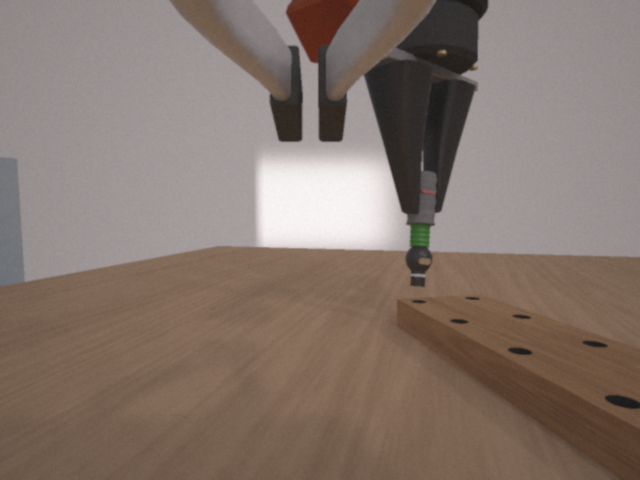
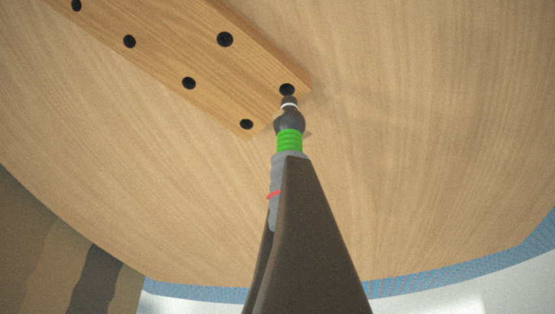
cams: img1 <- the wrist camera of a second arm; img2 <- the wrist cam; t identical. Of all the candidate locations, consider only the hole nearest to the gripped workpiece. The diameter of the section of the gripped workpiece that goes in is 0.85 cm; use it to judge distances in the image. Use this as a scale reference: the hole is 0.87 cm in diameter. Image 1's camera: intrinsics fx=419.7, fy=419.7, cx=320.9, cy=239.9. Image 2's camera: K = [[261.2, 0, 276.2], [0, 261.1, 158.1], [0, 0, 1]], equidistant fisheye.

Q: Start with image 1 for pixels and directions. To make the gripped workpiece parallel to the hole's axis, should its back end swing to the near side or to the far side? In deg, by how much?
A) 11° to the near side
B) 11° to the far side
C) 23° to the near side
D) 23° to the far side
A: A
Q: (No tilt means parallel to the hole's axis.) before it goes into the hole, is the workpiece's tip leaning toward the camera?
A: yes
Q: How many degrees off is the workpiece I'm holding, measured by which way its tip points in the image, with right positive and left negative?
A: -2°
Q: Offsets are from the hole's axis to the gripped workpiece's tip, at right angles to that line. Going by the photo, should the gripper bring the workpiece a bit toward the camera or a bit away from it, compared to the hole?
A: A bit toward the camera, 1.7 mm.
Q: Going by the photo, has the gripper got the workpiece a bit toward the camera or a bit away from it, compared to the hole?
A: A bit away from the camera, 1.7 mm.
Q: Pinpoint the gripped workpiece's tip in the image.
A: (417, 286)
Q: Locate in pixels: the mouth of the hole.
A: (419, 301)
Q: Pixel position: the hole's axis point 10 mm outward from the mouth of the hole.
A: (419, 284)
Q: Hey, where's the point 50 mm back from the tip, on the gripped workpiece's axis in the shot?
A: (421, 201)
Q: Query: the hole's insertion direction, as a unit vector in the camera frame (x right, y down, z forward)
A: [0.00, 1.00, 0.08]
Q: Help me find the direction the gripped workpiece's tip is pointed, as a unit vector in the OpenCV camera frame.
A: [-0.07, 0.99, -0.10]
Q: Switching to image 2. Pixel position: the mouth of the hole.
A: (286, 89)
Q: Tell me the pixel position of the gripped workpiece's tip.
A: (289, 100)
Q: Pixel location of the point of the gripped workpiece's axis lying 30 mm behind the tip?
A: (289, 148)
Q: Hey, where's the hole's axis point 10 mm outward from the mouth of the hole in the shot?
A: (286, 100)
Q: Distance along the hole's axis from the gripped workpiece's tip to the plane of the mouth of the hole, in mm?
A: 8.5 mm
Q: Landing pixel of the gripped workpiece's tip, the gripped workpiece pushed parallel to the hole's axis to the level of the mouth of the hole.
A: (289, 91)
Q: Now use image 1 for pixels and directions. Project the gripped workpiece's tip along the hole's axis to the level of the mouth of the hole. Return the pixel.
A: (417, 300)
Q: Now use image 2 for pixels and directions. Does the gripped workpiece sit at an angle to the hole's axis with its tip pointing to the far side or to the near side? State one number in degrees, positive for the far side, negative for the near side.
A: -11
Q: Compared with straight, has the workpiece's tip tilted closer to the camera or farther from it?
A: Closer to the camera.
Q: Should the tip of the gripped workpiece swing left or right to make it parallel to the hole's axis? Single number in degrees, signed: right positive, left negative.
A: +2
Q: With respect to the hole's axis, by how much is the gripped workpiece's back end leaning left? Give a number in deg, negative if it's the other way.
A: -2
